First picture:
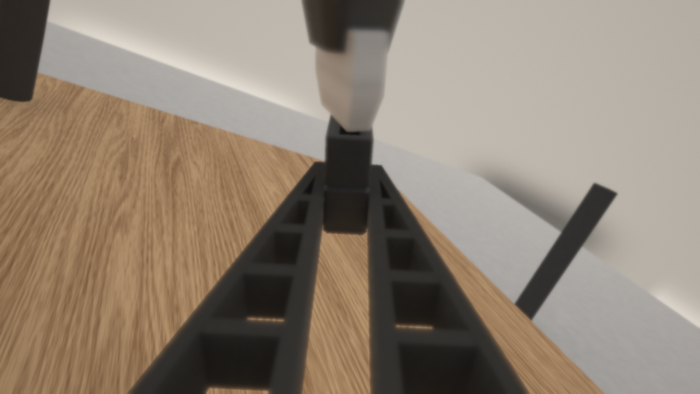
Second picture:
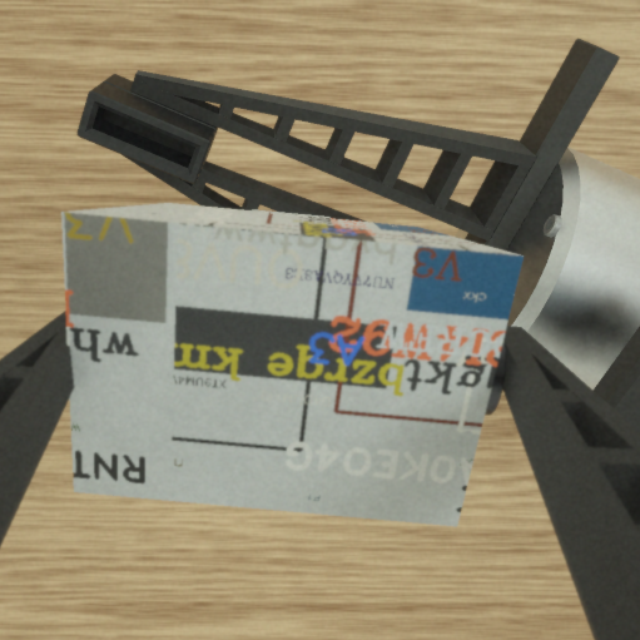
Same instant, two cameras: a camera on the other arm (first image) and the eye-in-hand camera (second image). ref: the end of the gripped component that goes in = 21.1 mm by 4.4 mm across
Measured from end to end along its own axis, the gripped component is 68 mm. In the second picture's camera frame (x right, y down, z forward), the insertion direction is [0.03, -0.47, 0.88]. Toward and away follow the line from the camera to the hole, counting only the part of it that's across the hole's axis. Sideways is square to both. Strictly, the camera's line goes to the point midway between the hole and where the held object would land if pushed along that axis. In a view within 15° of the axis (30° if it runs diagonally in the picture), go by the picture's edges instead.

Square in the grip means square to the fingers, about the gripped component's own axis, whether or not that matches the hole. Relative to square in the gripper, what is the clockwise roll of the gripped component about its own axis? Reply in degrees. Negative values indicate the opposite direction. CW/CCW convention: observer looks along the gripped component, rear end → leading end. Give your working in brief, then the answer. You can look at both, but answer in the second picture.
Across its leading end, its midline runs from (252, 217) to (327, 224)
Square in the fingers, that would run from (252, 219) to (328, 222)
So it's rolled about 3° clockwise
Final answer: +3
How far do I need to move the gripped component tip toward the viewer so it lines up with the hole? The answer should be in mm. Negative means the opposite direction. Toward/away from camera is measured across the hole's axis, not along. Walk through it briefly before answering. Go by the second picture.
The second picture: leading end at (290, 220), hole at (143, 138)
The first picture: leading end at (343, 116), hole at (350, 120)
Let g be the gap along the axis, d the offset away from the second picture's camera, and s the offset to the right in the second picture
s ≈ 34.6 mm
In the second picture it looks -7.0 mm out along the axis: 0.29 g + 0.9 d - 0.32 s = -7.0
In the first picture it looks 0.6 mm out along the axis: 0.97 g - 0.26 s = 0.6
Solving: g = 9.9 mm, d = 1.3 mm
Final answer: +1.3
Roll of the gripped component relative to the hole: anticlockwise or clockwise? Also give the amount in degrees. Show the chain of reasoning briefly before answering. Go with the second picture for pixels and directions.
Across its leading end, its midline runs from (252, 217) to (327, 224)
Matched to the hole, that would run from (255, 206) to (324, 235)
So it's rolled about 18° anticlockwise
Final answer: 18° anticlockwise
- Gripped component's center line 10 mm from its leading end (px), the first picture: (346, 49)
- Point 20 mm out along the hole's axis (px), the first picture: (355, 31)
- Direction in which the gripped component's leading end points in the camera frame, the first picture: [-0.05, 0.91, 0.42]
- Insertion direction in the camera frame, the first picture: [-0.05, 0.91, 0.42]
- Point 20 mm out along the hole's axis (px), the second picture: (123, 163)
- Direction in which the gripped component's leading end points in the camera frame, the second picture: [0.03, -0.47, 0.88]
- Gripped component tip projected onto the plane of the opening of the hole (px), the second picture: (291, 206)
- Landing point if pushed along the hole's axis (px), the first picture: (340, 175)
